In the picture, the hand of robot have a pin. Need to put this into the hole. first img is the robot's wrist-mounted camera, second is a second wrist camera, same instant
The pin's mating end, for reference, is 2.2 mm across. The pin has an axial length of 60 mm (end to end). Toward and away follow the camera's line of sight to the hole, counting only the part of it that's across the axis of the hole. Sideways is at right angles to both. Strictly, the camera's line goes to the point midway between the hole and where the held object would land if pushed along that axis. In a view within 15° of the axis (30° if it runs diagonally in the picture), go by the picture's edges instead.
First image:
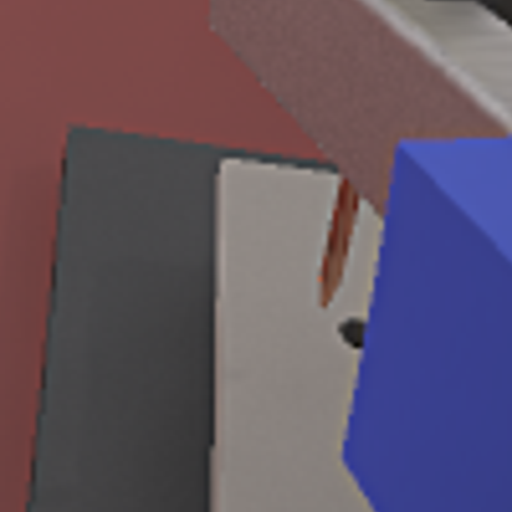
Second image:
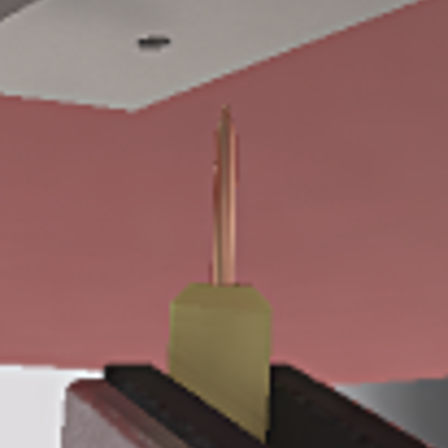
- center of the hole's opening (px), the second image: (153, 43)
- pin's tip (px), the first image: (323, 309)
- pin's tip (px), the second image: (225, 103)
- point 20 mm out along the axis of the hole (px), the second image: (170, 247)
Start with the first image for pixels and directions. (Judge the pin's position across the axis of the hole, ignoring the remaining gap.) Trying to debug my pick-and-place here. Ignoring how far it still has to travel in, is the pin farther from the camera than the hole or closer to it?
Closer
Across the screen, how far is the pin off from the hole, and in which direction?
4.1 mm to the left
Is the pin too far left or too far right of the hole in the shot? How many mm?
Left, 4.1 mm
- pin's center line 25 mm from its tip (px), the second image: (218, 363)
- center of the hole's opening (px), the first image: (359, 332)
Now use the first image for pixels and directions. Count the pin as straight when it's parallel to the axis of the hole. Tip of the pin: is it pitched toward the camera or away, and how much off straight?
Toward, 11°
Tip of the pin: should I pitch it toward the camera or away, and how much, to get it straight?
Away, 11°
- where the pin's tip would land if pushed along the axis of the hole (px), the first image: (306, 352)
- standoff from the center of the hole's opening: 6.2 mm
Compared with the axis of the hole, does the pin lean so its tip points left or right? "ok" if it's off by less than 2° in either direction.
right
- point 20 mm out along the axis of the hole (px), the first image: (418, 183)
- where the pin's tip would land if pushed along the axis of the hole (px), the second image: (219, 41)
